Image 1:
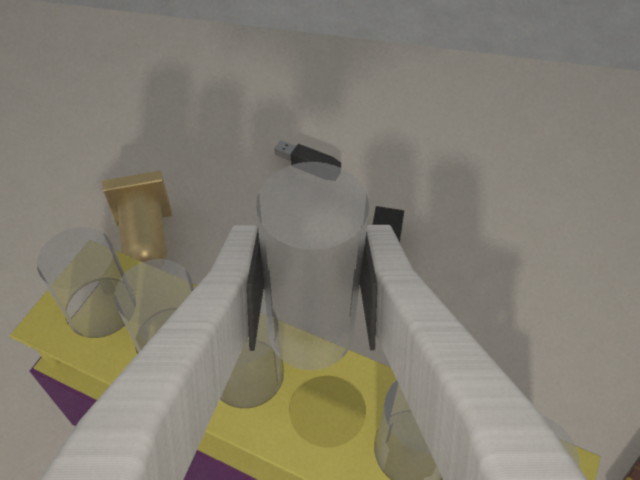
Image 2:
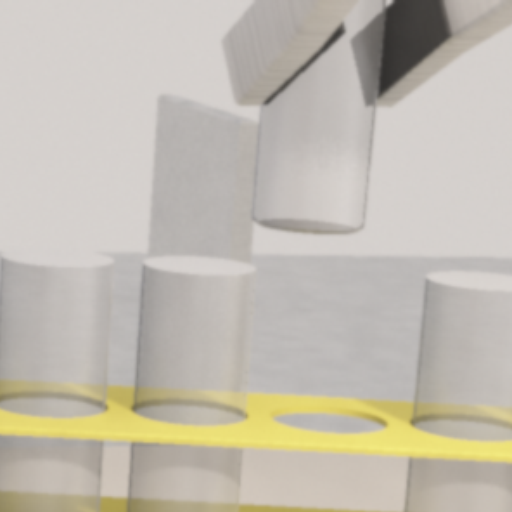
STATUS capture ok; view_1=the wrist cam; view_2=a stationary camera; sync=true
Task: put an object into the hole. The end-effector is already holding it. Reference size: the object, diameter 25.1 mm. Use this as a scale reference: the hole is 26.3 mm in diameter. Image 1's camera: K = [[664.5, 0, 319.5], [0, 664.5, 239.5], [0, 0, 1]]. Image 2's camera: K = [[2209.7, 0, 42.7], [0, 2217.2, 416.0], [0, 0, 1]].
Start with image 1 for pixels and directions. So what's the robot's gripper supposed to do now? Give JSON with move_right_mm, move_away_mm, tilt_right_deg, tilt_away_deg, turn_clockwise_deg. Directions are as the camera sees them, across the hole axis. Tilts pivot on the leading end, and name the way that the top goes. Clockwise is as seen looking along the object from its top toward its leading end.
{"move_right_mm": 5.6, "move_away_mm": -6.6, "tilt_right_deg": -1, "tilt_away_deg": 0, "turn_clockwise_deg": 0}
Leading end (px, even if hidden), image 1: (311, 332)
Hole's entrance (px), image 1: (327, 409)
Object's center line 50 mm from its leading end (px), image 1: (312, 230)
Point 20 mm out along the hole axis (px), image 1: (328, 385)
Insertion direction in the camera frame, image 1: [-0.01, 0.59, 0.81]
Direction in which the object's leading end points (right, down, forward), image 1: [-0.02, 0.59, 0.81]
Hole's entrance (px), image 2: (329, 419)
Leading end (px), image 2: (307, 226)
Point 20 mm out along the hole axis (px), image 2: (336, 331)
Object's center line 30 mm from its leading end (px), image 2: (319, 89)
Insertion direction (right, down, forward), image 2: [-0.05, 0.97, 0.23]
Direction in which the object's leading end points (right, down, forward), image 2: [-0.06, 0.97, 0.22]
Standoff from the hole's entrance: 42 mm
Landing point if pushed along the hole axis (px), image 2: (292, 413)
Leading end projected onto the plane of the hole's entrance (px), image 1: (311, 390)
